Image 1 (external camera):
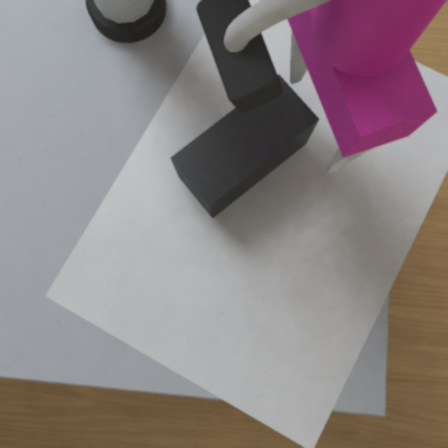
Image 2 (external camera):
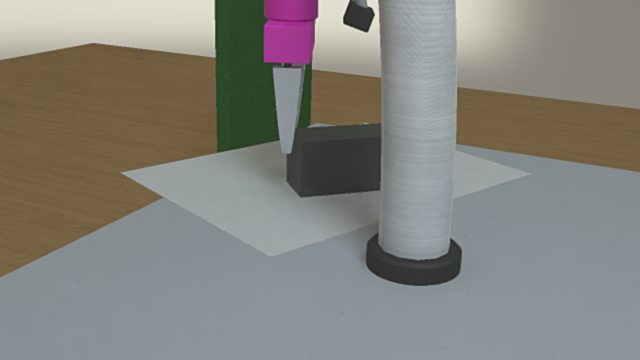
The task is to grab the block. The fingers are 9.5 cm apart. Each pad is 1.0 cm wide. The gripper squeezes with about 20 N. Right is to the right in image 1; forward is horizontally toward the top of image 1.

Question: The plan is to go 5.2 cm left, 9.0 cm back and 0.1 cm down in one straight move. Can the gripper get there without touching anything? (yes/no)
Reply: no
